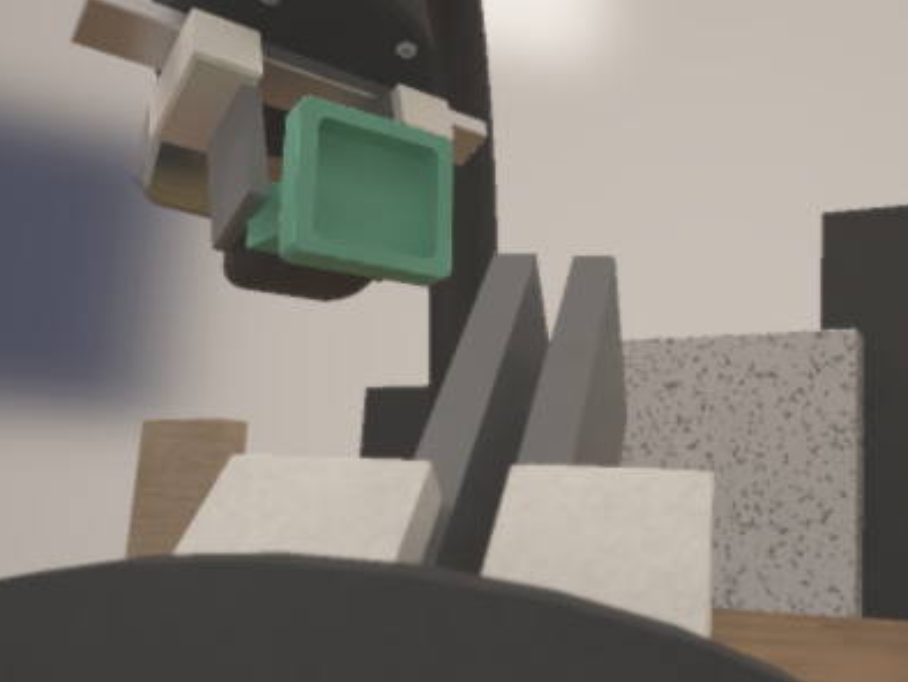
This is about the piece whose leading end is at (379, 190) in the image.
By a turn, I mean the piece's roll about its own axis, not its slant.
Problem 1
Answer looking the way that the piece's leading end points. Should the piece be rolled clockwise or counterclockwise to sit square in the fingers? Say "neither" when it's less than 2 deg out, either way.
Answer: neither
